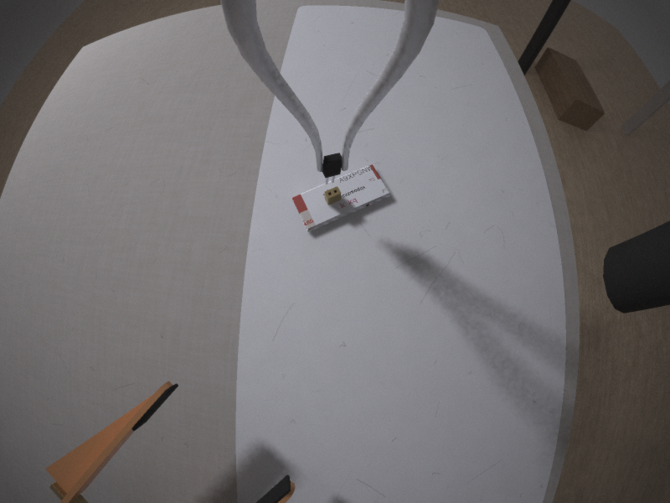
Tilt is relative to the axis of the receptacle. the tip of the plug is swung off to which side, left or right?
left
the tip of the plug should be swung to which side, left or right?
right
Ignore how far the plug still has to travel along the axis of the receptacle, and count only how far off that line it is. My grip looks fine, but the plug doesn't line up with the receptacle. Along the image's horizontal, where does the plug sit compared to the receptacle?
To the left of it.
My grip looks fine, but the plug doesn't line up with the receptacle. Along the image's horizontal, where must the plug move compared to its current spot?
To the right of it.
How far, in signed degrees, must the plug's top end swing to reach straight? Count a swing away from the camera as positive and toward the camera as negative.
-9°
